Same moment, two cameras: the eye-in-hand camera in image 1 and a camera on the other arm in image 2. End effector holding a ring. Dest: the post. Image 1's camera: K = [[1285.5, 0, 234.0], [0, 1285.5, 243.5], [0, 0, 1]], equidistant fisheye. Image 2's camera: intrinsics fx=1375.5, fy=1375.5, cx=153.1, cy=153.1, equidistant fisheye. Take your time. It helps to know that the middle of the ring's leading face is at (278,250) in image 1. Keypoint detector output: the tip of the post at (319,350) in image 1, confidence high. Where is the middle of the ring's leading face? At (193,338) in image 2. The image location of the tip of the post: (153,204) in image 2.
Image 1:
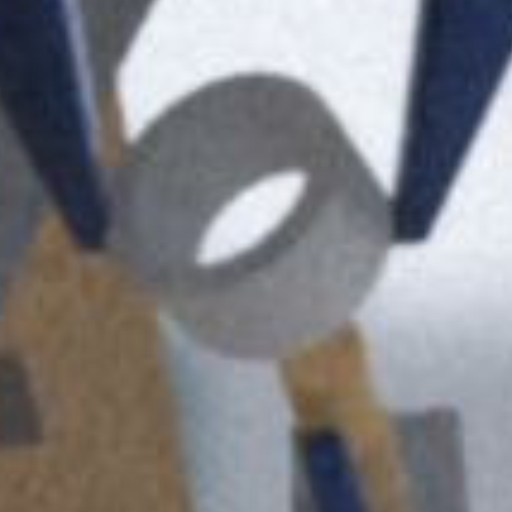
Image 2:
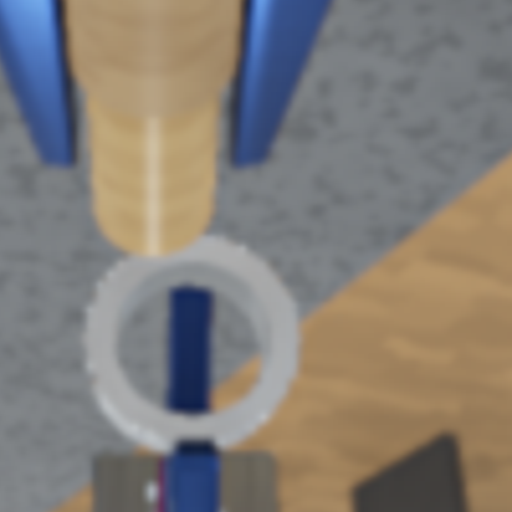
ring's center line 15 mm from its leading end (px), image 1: (229,192)
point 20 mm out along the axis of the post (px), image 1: (301,290)
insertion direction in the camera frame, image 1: [0.19, 0.53, 0.82]
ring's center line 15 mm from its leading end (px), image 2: (189,353)
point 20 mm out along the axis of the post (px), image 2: (153,275)
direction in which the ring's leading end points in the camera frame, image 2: [0.02, -0.30, -0.95]
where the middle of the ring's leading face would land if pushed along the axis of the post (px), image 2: (201,204)
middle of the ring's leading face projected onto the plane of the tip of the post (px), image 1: (320,384)

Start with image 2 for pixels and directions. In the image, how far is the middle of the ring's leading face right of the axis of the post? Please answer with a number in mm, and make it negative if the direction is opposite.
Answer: 6.3

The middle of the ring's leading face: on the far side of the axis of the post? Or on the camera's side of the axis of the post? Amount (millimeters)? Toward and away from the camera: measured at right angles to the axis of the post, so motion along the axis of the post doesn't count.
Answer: far side, 0.3 mm

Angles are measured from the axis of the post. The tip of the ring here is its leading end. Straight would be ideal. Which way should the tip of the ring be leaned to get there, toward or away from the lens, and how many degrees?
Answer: Away from the lens, 15°

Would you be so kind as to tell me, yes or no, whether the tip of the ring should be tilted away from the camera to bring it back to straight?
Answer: Yes

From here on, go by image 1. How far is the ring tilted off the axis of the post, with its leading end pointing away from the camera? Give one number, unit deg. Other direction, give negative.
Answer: -4
